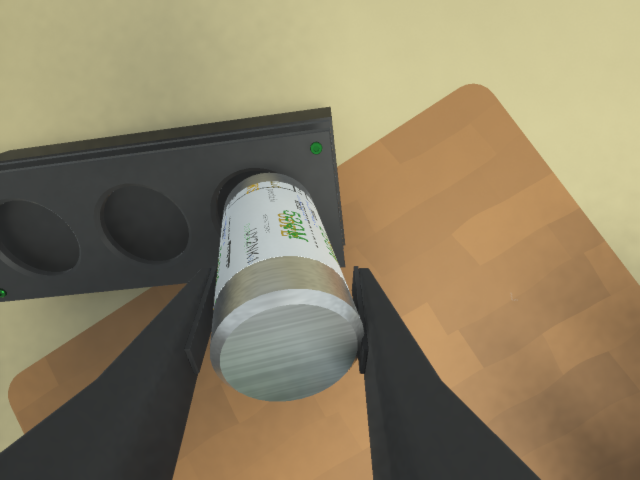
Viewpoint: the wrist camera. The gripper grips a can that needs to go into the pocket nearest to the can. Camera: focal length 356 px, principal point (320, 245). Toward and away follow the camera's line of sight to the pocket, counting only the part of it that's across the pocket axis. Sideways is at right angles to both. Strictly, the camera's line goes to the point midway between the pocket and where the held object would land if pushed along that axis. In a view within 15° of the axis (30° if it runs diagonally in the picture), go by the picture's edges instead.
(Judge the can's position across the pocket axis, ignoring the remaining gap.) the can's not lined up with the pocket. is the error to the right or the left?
to the right

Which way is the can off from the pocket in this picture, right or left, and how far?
Right, 3.3 mm

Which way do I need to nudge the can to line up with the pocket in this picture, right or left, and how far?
Left, 3.3 mm

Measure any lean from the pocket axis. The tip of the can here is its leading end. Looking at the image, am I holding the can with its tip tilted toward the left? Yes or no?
Yes

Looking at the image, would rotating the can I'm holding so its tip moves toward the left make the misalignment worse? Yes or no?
Yes

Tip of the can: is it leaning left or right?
Left.

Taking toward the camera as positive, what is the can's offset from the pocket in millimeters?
7.5 mm
